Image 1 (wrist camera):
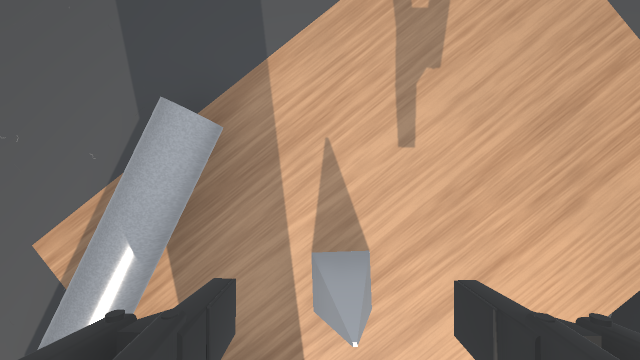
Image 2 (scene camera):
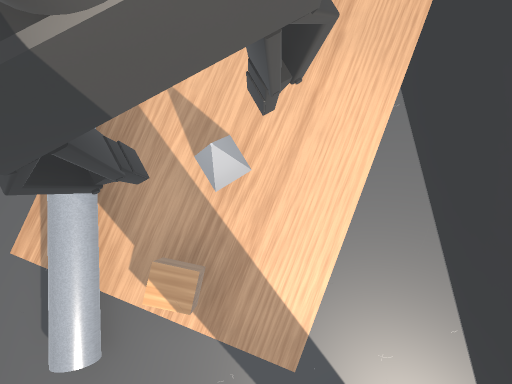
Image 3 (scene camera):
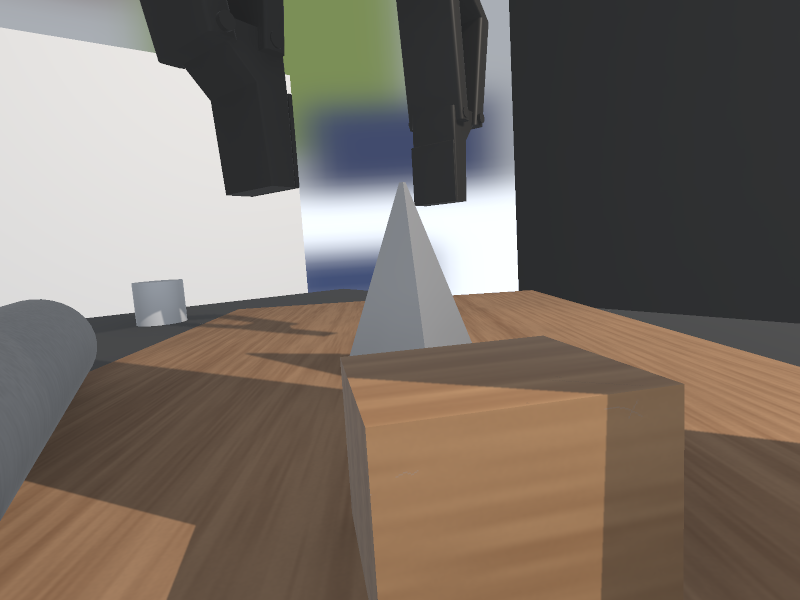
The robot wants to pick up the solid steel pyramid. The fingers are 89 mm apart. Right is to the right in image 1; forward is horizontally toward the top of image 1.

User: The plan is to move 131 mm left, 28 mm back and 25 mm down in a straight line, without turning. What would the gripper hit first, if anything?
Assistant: The solid steel pyramid
